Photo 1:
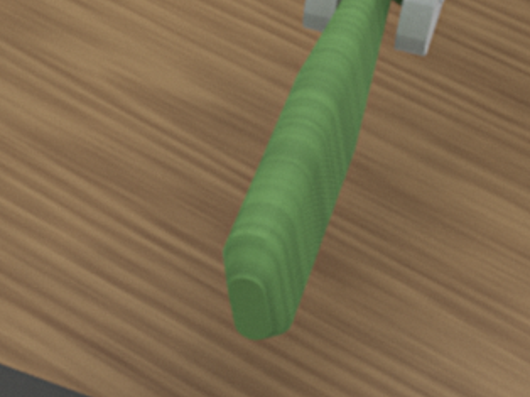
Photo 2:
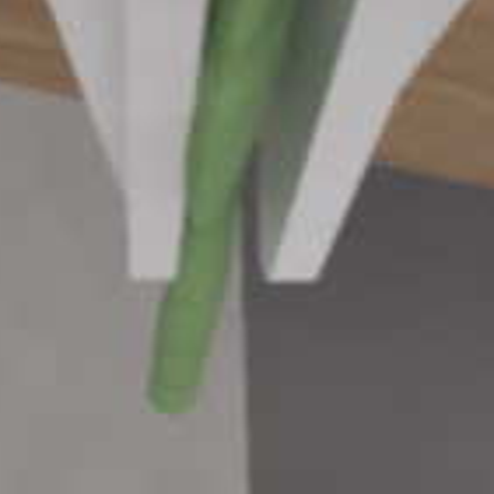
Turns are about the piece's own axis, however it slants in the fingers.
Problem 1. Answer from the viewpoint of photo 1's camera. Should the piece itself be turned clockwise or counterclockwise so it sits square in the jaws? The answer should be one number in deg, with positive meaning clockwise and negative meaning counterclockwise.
16
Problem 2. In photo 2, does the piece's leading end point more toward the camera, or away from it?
Away
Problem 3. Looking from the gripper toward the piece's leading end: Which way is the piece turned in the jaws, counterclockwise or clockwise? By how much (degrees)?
16° clockwise
